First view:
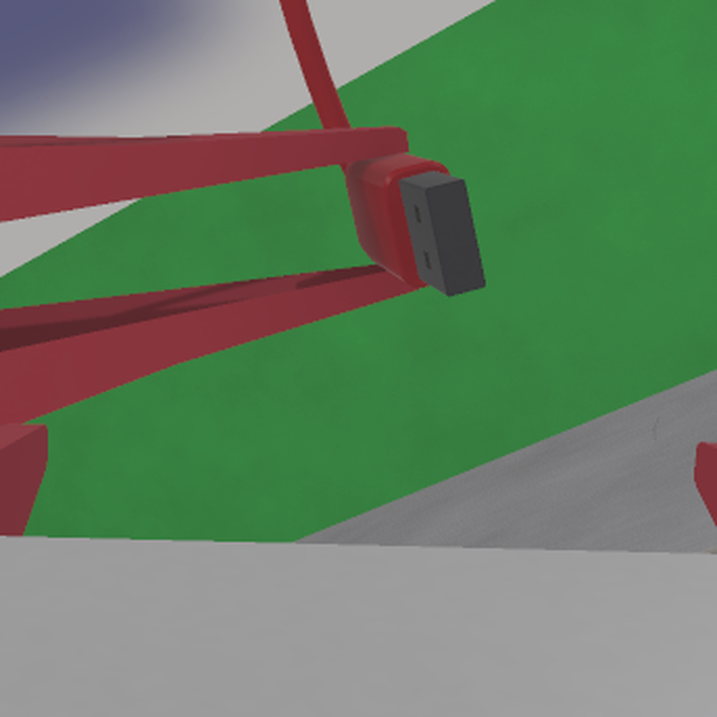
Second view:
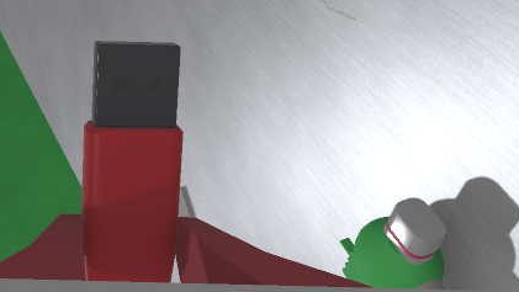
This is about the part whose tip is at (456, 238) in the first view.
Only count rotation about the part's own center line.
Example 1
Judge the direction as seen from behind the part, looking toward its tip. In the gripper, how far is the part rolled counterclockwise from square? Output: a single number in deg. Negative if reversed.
-5.5
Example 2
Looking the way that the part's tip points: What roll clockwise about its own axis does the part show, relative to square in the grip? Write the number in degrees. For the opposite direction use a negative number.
5.5
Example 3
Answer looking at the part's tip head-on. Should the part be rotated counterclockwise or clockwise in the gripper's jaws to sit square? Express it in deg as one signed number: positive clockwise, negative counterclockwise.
5.5
